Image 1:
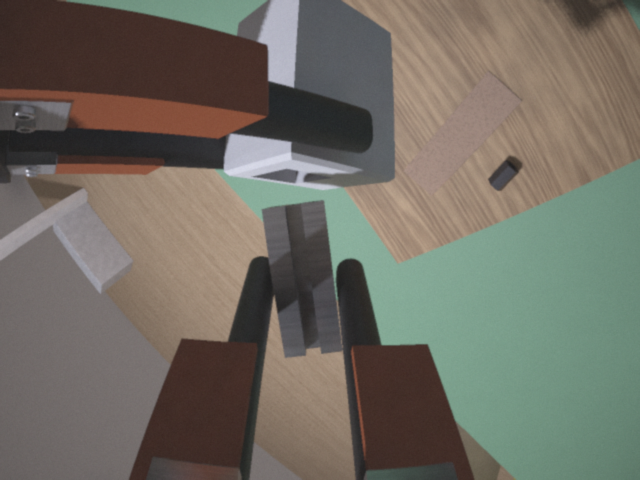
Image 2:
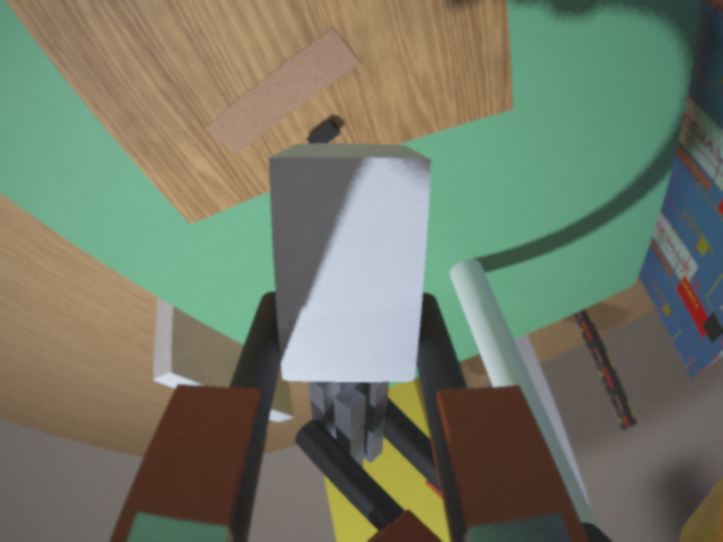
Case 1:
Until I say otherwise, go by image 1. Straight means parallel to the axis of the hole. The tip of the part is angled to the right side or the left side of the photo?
It is angled to the left side.
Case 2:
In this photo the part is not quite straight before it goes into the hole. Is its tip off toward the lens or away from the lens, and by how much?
Toward the lens, 7°
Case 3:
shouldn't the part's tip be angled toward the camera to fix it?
no
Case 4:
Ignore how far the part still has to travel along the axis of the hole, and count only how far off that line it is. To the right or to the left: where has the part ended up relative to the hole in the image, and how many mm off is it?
To the right, 1.3 mm
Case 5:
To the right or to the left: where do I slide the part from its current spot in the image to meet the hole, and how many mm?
To the left, 1.3 mm
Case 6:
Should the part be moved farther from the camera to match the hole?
Yes
